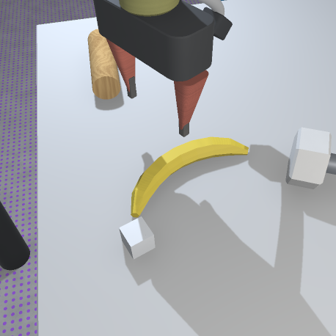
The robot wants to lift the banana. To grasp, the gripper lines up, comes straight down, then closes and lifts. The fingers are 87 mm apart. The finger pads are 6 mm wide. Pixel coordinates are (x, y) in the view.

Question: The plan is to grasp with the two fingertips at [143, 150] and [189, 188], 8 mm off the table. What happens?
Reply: It's held firmly, and lifts cleanly.
